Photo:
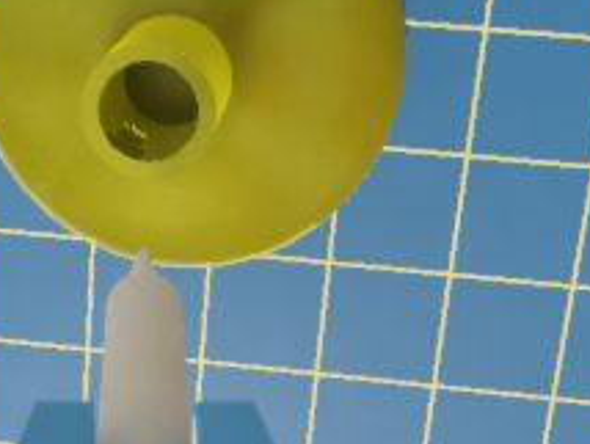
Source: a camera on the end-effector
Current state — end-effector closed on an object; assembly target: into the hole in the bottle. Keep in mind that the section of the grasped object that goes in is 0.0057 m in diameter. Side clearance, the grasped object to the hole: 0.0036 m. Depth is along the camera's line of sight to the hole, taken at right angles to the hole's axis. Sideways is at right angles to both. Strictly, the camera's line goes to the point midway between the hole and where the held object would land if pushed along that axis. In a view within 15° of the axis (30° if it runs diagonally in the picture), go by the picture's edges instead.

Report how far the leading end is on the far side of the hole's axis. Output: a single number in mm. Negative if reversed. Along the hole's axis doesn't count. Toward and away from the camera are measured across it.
14.3
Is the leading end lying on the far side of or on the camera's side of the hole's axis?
Far side
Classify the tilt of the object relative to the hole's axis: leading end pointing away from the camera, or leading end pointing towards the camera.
Away
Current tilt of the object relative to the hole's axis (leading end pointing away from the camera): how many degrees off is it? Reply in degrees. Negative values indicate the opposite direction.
5
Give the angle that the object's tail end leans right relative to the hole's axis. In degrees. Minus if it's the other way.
7
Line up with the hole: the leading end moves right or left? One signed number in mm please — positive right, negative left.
-8.1
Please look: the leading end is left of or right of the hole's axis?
Right
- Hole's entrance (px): [148, 112]
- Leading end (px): [143, 251]
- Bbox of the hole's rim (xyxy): [98, 61, 198, 161]
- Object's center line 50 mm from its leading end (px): [144, 392]
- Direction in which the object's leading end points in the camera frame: [0.00, -0.37, 0.93]
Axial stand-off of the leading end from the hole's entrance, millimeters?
Unclear from nearly end-on: probably 0 to 12 mm. A side view would help.
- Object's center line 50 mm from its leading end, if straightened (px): [73, 398]
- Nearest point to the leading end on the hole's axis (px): [140, 123]
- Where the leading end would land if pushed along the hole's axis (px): [150, 236]
